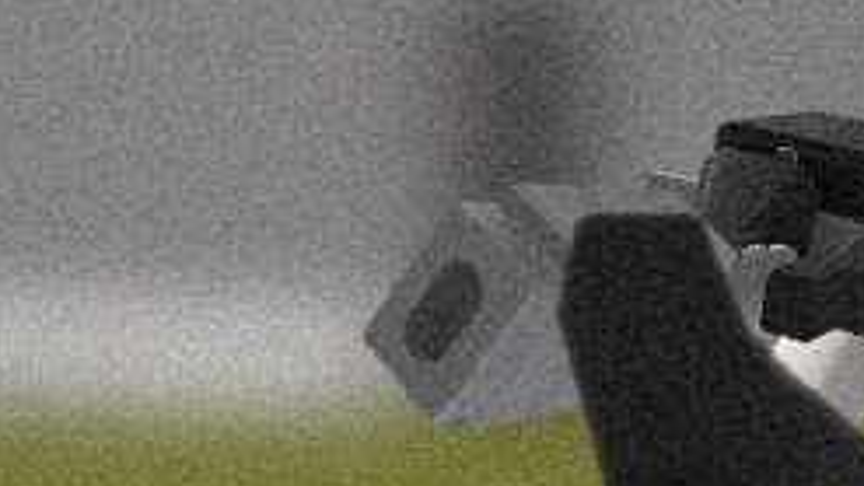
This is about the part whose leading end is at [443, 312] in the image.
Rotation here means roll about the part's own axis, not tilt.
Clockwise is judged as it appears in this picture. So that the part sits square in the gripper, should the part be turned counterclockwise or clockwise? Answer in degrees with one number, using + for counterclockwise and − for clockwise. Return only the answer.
27
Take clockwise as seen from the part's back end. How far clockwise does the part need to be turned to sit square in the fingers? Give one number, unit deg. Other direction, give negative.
27
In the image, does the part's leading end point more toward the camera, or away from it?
toward
